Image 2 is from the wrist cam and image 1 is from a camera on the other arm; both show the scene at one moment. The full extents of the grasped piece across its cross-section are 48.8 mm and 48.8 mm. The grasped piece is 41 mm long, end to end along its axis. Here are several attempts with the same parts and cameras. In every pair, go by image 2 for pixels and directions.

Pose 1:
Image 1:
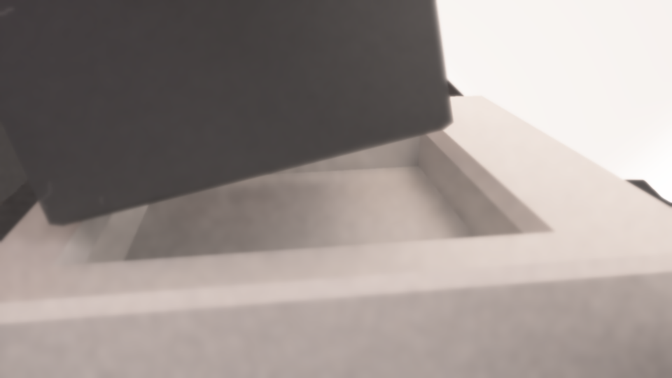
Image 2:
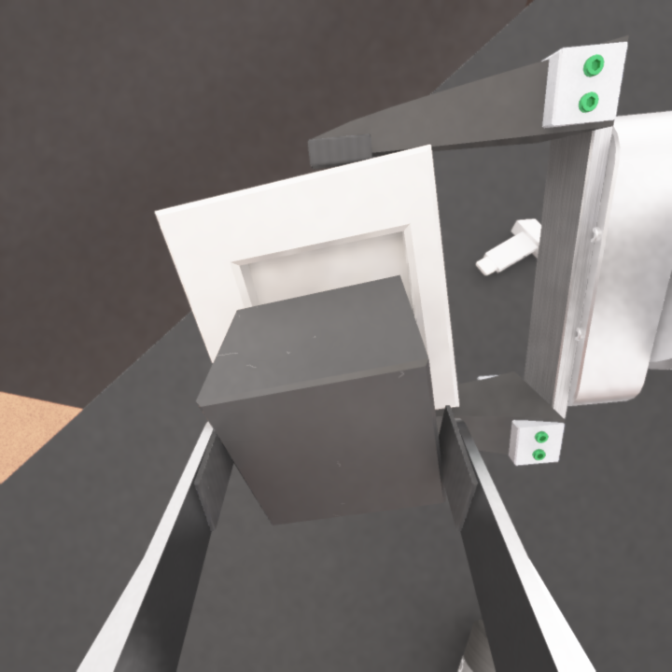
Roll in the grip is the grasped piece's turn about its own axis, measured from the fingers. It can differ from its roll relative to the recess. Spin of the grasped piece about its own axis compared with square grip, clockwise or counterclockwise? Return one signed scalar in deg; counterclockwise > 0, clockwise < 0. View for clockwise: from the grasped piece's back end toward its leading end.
13.4
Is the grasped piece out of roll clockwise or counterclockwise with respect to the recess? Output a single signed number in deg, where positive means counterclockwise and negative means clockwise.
0.6
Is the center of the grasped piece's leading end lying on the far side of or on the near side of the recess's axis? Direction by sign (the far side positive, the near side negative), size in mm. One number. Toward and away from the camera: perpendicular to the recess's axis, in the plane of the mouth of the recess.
6.6
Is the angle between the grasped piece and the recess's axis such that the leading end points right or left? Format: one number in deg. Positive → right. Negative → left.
-6.1

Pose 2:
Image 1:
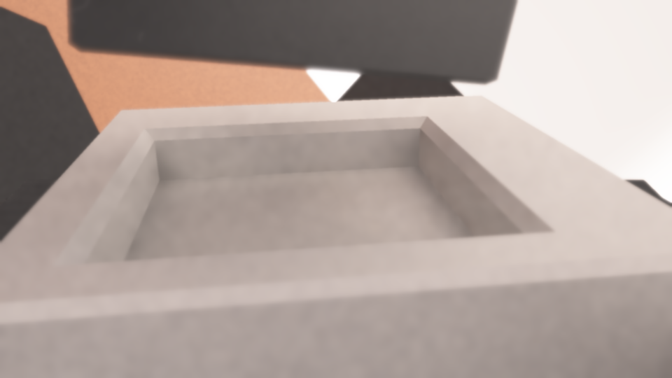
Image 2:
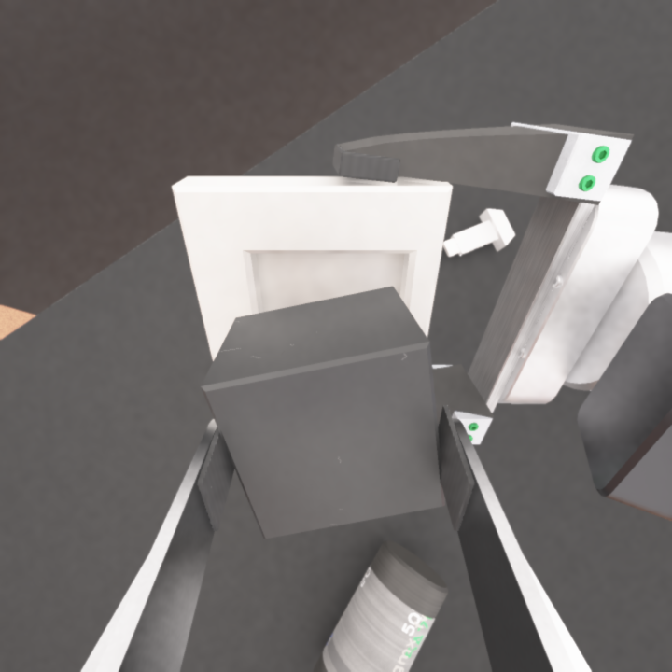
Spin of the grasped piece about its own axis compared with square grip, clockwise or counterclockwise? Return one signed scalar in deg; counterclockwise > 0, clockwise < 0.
10.9
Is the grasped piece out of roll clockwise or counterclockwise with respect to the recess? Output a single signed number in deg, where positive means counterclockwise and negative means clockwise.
10.7
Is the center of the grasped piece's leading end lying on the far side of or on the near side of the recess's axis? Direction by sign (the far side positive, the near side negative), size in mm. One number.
4.2
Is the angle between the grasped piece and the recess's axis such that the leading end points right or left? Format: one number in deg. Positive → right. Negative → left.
-2.9

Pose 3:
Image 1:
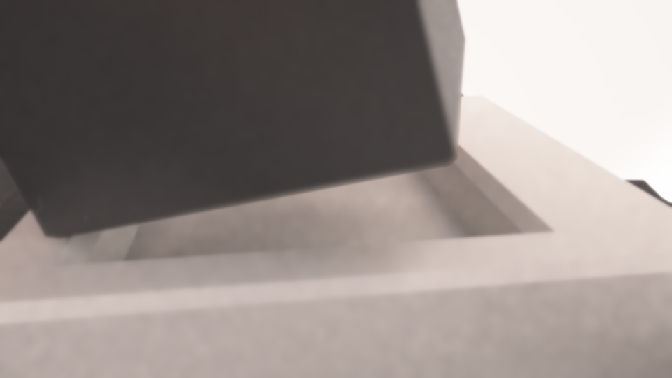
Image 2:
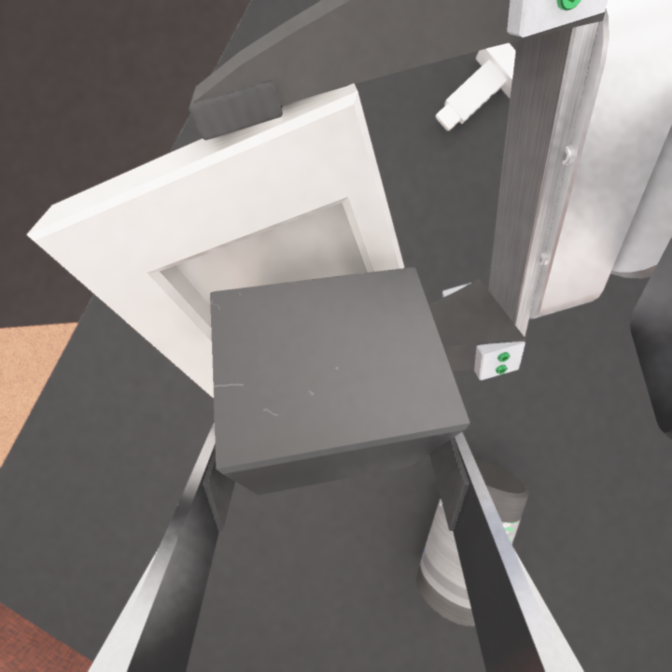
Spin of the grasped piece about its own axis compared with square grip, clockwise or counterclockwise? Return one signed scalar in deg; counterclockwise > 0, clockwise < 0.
-2.7
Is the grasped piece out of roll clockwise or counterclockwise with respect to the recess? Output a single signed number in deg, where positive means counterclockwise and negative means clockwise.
-20.0
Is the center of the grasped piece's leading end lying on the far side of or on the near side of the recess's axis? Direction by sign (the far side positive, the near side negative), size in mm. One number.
-1.8
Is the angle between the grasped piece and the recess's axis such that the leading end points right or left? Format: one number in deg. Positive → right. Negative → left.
-6.2

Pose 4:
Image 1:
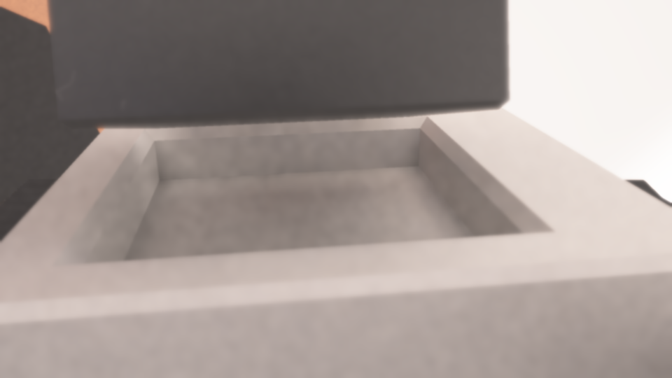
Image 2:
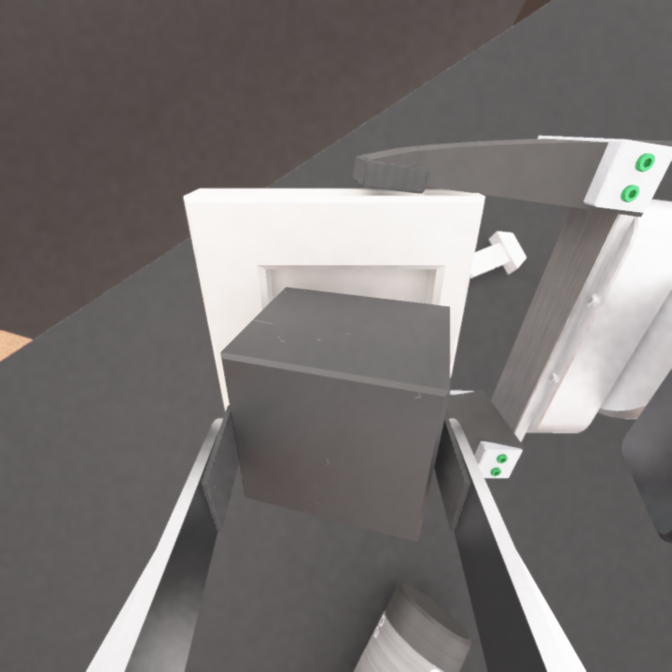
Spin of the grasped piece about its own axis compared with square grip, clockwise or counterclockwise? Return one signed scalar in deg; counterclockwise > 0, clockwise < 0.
-0.8
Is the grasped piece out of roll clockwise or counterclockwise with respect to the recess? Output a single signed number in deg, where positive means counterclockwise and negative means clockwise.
-0.8
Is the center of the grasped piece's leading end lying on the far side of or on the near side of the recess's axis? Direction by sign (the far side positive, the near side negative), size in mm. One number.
1.9
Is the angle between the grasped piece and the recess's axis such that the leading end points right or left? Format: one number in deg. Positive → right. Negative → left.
14.9

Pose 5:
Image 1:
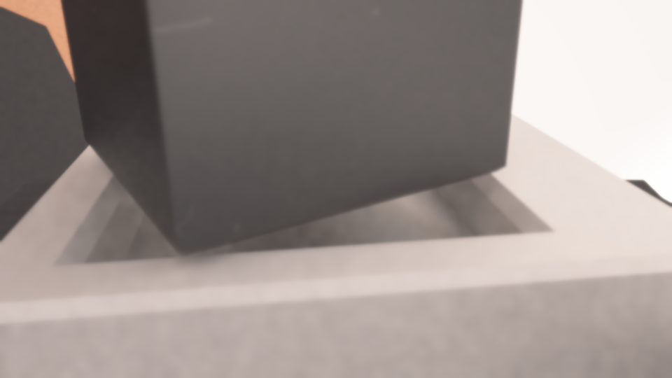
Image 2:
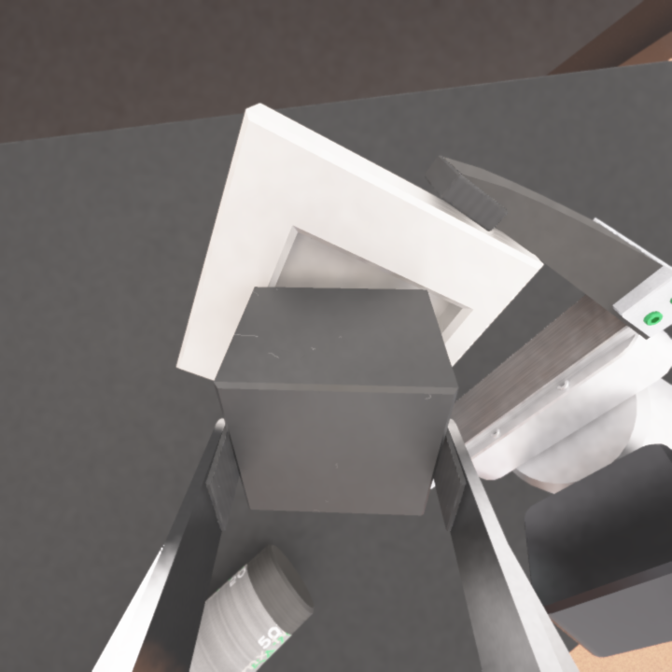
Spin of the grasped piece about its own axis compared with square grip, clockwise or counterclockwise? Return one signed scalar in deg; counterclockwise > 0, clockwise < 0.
0.1
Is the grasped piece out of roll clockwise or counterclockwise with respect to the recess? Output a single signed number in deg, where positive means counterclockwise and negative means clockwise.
25.1
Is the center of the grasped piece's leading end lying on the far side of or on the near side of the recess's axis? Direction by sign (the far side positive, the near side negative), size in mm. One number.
2.8
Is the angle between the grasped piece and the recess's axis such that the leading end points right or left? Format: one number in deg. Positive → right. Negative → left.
-0.9

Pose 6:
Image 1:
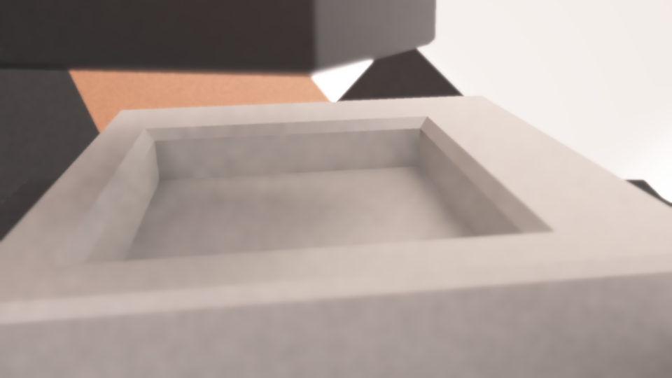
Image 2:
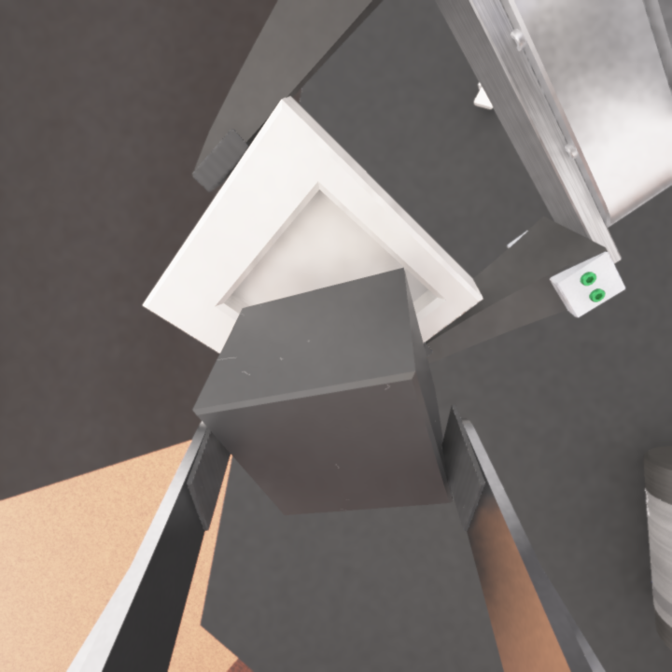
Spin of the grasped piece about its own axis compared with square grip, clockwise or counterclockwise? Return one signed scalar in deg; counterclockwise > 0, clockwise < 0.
19.1
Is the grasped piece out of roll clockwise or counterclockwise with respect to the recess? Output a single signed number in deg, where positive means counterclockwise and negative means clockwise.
-29.4
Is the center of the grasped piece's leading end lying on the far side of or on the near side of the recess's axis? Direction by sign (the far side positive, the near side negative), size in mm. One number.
5.8
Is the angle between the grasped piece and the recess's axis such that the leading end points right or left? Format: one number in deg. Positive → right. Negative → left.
2.4
